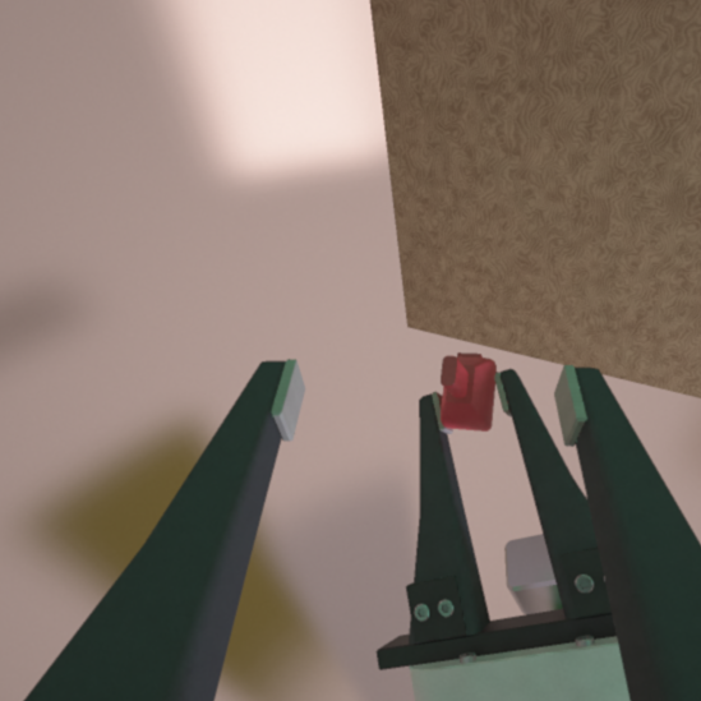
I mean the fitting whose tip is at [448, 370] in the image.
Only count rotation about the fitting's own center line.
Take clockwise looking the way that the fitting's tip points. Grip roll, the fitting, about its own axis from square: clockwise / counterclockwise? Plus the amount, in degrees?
20° counterclockwise
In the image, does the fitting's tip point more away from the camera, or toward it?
Toward
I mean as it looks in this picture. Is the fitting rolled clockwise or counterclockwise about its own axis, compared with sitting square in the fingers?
Clockwise
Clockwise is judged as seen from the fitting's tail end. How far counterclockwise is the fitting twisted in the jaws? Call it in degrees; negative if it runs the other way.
20
